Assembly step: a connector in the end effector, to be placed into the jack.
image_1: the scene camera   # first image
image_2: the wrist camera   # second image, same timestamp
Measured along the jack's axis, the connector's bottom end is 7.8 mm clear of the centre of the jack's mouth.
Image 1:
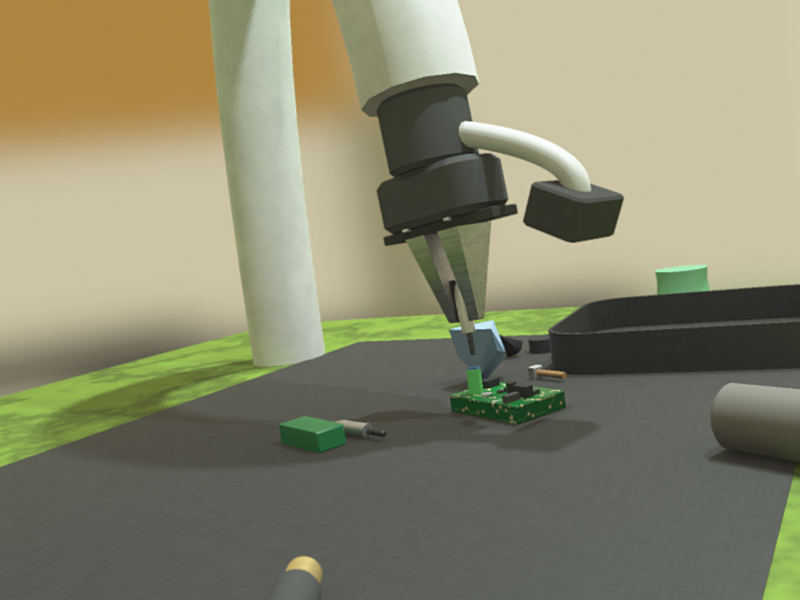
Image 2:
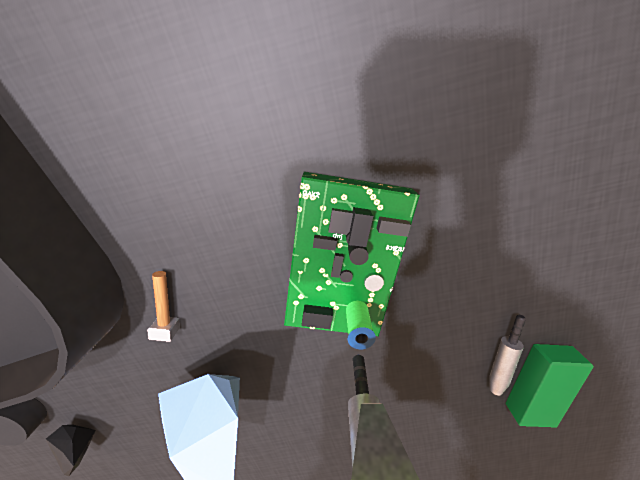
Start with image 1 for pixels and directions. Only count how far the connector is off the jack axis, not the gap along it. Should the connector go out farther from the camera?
No

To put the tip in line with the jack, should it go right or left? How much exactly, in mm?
Left, 1.3 mm

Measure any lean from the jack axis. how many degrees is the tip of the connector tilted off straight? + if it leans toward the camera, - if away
+4.0°

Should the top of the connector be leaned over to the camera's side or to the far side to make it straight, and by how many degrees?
To the camera's side, 4.0 degrees.

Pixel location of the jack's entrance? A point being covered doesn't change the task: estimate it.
(473, 368)

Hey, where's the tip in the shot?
(473, 354)

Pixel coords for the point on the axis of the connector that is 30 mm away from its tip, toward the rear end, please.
(463, 305)

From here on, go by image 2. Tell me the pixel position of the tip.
(358, 357)

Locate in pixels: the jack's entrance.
(361, 338)

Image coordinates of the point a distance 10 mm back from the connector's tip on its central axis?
(361, 388)

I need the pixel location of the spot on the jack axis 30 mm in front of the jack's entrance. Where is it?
(377, 431)

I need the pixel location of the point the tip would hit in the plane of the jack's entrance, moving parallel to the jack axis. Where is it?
(355, 338)

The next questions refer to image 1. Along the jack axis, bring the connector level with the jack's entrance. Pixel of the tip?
(475, 367)
